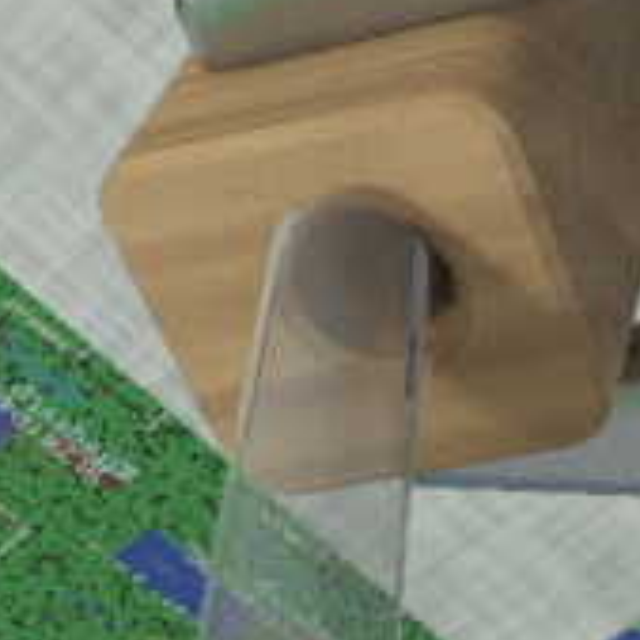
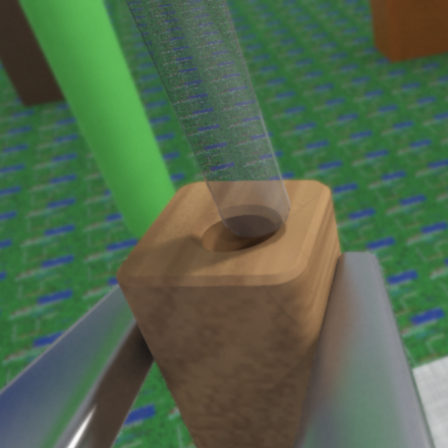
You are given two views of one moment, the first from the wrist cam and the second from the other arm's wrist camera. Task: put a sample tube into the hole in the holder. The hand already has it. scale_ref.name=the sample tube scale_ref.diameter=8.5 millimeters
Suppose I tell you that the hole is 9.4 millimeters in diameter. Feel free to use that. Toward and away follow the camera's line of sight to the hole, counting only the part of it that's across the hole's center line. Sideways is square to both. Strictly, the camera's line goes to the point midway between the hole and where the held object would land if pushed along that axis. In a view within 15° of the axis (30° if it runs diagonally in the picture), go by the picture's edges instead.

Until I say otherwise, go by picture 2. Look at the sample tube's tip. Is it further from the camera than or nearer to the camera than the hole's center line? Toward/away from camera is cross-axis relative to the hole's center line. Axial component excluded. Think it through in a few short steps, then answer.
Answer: Picture 2: tip at [258, 216], hole at [236, 226]
Picture 1: tip at [351, 256], hole at [371, 297]
Let g be the gap along the axis, d the offset away from picture 2's camera, and s the offset to the right in picture 2
s ≈ 2.9 mm
In picture 2 it looks 0.6 mm out along the axis: 0.87 g + 0.49 d - 0.01 s = 0.6
In picture 1 it looks -1.5 mm out along the axis: 0.54 g + 0.77 d - 0.35 s = -1.5
Solving: g = 1.8 mm, d = -1.9 mm
=> nearer

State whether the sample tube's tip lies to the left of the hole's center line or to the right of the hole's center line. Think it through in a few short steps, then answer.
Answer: Tip at [258, 216], hole at [236, 226]
Gap along the axis ≈ 1.9 mm
Pushed straight in, it lands at [262, 229]
Its miss has a component of 23.6 px to the right
Scale that way ≈ 8.12 px/mm
Offset = 23.6 / 8.12 = 2.9 mm
=> right

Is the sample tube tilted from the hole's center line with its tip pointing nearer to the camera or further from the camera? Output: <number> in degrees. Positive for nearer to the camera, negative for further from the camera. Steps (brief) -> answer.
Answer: If it were straight, the sample tube would be seen about 61° from end-on
It's seen about 53° from end-on
Its rear end leans 61 - 53 = 8° nearer to the camera, so its tip points further from the camera
=> -8

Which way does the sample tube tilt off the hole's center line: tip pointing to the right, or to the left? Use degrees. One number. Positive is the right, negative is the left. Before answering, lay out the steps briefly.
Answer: Tip at [258, 216]
20 mm back along its center line: [201, 65]
If it were straight, that would be at [216, 52]
The difference has a component of 18.0 px to the left
At about 10.2 px/mm, that's 18.0 / 10.2 = 1.8 mm
Its rear end leans asin(1.8 / 20) = 5° that way, so its tip points to the right
=> 5
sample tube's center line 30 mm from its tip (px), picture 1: [310, 566]
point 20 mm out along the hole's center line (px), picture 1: [284, 492]
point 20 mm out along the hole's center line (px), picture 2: [191, 69]
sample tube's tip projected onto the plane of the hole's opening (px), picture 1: [359, 240]
